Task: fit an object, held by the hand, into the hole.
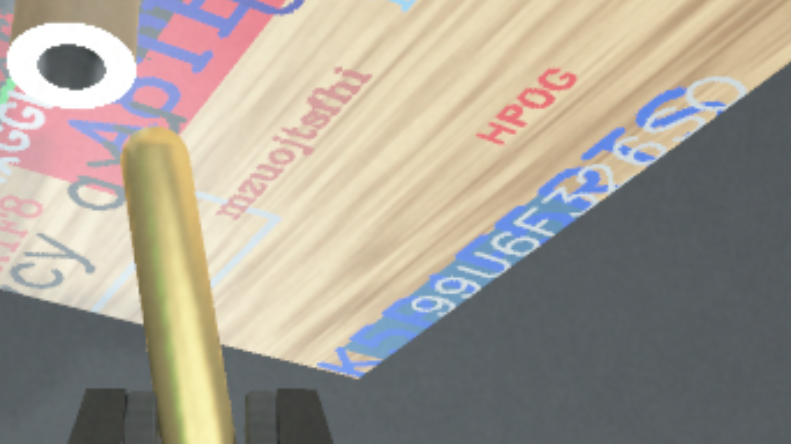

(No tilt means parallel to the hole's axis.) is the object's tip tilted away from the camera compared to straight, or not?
no
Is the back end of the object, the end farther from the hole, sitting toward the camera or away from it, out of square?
Away from it
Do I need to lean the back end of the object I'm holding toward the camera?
Yes.
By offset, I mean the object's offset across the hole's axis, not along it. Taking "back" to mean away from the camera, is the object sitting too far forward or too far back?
too far forward
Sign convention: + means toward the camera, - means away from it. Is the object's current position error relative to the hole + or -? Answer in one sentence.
The error is +.
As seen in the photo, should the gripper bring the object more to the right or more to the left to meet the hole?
It should bring it more to the left.
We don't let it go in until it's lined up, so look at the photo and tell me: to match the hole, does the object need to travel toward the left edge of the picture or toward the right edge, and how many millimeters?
Toward the left edge, 7.1 mm
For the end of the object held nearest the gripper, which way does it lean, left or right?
right
